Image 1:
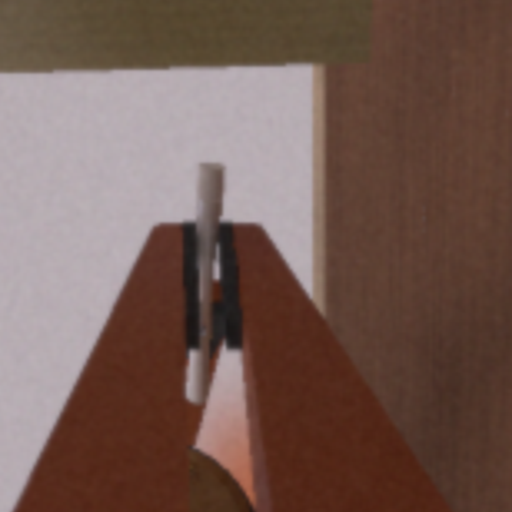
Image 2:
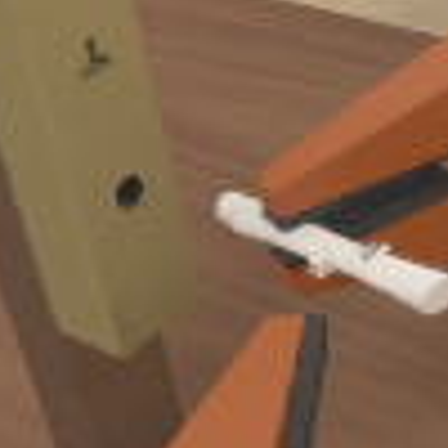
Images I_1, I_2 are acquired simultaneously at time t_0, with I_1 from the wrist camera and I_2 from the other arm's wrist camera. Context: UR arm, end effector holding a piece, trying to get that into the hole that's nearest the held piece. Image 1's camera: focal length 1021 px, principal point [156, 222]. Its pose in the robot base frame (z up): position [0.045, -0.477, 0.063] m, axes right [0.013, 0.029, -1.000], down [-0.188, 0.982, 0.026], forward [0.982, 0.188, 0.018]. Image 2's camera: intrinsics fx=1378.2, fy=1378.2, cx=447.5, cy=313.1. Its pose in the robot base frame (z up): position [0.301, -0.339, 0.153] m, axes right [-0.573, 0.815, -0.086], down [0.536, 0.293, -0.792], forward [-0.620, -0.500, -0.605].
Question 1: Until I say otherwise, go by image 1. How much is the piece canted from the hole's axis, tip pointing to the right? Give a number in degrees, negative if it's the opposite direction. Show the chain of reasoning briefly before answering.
Tip at [211, 165]
30 mm back along its center line: [200, 345]
If it were straight, that would be at [215, 356]
The difference has a component of 14.5 px to the left
At about 6.32 px/mm, that's 14.5 / 6.32 = 2.3 mm
Its tail end leans asin(2.3 / 30) = 4° that way, so its tip points to the right
Answer: 4
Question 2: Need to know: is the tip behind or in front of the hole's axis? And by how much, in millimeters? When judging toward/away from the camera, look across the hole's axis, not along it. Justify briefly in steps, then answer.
Image 1: tip at [211, 165], hole at [209, 65]
Image 2: tip at [228, 207], hole at [129, 192]
Let g be the gap along the axis, d the offset away from image 1's camera, and s the offset to the right in image 1
s ≈ 0.1 mm
In image 1 it looks 14.9 mm out along the axis: 1.0 g - 0.04 d = 14.9
In image 2 it looks -2.6 mm across the axis (down is positive): 0.72 d + 0.69 s = -2.6
Solving: g = 14.8 mm, d = -3.7 mm
Answer: In front, 3.7 mm
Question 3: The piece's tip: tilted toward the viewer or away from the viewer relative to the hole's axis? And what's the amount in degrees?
Toward, 8°
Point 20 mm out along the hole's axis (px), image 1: [211, 195]
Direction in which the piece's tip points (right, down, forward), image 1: [0.04, -0.95, -0.32]
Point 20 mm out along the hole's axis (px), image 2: [239, 231]
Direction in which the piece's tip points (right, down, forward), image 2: [-0.72, -0.31, 0.62]
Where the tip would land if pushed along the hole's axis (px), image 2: [148, 179]
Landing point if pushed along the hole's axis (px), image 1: [209, 66]
